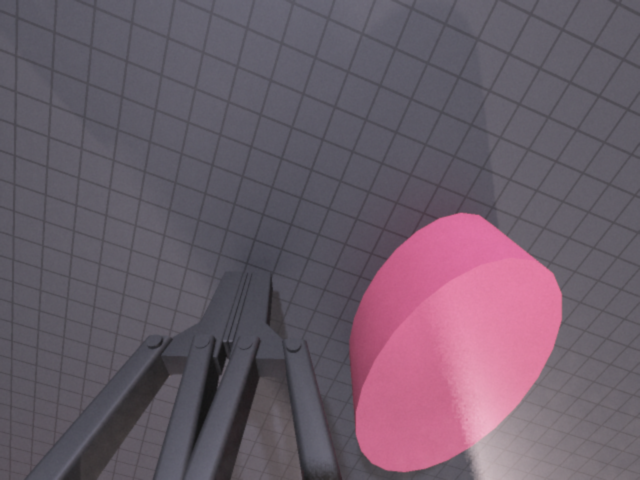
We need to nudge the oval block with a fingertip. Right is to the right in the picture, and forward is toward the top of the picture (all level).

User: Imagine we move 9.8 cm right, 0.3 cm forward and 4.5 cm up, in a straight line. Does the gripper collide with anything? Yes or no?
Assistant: Yes
